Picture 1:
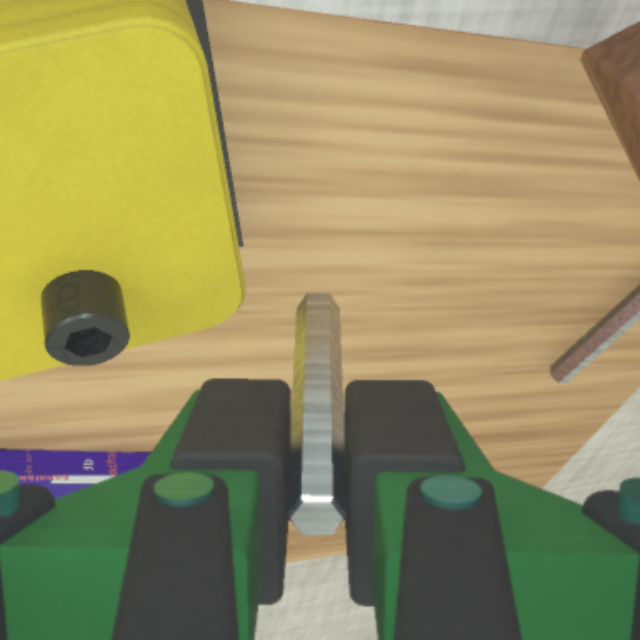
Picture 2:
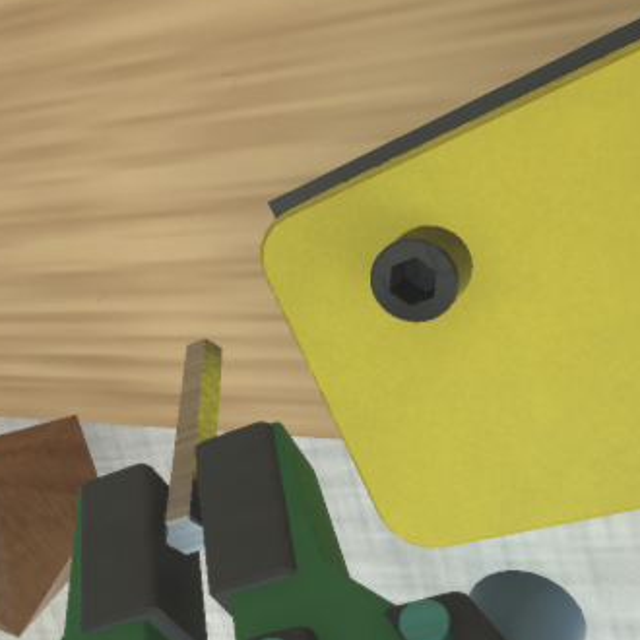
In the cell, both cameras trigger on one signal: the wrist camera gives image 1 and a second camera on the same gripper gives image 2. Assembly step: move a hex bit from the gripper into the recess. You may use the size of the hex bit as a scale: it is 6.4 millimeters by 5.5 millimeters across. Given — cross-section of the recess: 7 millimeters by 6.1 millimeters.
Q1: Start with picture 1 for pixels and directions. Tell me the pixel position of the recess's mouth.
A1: [88, 342]

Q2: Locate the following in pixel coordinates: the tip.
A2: [318, 306]

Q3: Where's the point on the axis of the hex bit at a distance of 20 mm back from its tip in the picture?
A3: [317, 389]

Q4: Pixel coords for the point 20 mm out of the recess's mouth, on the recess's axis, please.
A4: [104, 464]

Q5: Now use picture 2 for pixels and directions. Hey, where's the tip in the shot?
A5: [203, 354]

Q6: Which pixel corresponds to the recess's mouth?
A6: [412, 281]

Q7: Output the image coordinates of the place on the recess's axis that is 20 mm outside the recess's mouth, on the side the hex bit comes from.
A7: [367, 323]

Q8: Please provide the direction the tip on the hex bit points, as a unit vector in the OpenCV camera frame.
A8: [0.15, -0.52, 0.84]

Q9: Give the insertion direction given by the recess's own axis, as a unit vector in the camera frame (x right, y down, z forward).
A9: [0.54, -0.32, 0.78]

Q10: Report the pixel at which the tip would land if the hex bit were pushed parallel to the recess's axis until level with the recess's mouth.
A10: [211, 348]

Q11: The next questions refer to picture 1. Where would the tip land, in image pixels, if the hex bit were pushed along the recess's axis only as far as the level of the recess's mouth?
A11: [313, 293]

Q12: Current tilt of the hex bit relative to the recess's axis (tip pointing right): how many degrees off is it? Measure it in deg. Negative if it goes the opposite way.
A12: 14

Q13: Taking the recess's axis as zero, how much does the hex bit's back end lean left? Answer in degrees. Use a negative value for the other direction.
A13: 14

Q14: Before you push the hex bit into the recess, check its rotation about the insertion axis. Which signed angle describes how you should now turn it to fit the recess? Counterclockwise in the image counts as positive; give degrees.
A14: +6°

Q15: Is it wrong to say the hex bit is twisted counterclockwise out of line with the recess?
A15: Yes

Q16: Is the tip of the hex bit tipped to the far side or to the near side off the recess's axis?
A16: far side

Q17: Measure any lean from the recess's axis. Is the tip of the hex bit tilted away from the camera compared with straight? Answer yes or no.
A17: yes

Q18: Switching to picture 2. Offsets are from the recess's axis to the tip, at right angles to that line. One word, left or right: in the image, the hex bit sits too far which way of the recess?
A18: left

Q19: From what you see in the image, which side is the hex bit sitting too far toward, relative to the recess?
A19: The left
